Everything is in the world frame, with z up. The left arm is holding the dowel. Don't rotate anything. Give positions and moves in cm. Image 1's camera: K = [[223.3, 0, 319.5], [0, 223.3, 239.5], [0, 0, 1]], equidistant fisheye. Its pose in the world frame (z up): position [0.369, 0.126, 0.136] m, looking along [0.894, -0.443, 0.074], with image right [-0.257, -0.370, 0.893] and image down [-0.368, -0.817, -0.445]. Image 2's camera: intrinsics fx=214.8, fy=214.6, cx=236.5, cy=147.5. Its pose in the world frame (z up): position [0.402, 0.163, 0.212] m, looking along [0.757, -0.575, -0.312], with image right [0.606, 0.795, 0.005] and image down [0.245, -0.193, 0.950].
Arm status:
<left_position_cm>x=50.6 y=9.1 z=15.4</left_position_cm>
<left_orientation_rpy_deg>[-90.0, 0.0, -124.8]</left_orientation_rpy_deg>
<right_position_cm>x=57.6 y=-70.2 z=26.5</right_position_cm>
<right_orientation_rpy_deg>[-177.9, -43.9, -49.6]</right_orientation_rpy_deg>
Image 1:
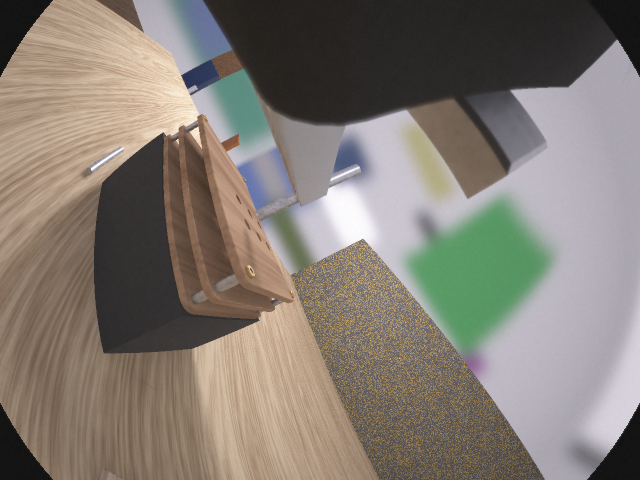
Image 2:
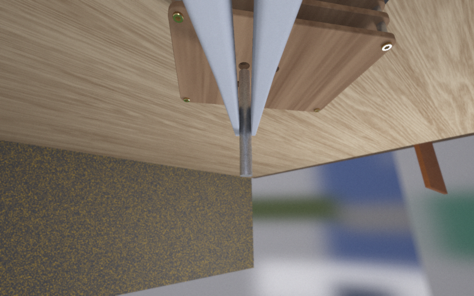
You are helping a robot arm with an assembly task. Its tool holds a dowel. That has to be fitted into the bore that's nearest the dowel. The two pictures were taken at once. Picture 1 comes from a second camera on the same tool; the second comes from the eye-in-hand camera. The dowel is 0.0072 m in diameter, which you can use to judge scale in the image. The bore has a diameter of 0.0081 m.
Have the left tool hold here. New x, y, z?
x=50.6 y=9.1 z=15.4
